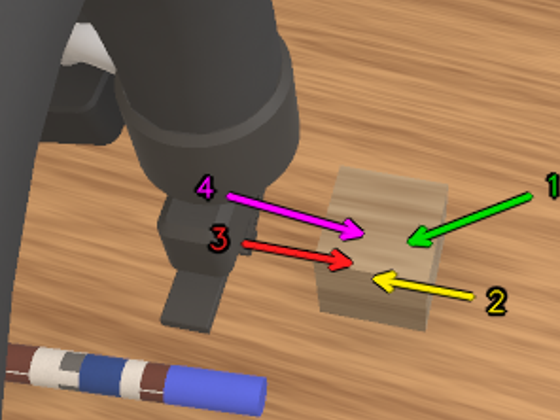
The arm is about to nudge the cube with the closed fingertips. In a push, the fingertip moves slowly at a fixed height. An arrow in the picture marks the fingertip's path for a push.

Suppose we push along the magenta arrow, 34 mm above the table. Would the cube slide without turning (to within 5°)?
Yes.
